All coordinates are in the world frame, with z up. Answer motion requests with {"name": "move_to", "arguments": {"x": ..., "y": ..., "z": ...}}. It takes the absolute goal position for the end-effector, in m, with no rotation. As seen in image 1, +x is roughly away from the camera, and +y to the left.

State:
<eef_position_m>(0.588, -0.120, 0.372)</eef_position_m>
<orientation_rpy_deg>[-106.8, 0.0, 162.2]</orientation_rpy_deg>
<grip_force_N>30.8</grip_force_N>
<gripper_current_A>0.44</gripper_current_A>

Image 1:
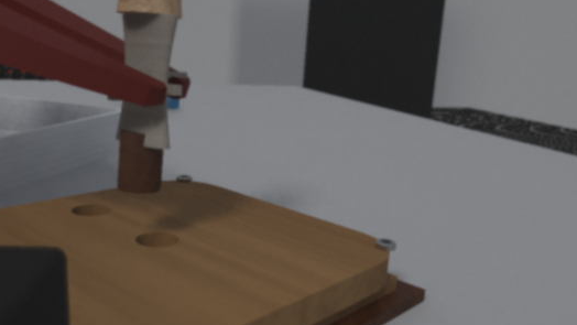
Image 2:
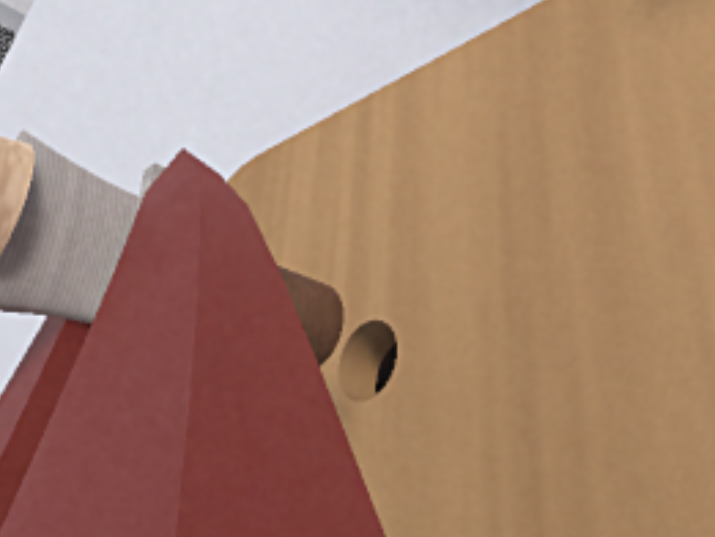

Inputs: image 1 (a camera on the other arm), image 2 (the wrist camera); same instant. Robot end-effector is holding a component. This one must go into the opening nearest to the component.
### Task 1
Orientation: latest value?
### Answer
[-106.8, 0.0, 162.2]
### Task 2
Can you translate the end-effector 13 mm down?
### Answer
{"name": "move_to", "arguments": {"x": 0.588, "y": -0.120, "z": 0.359}}
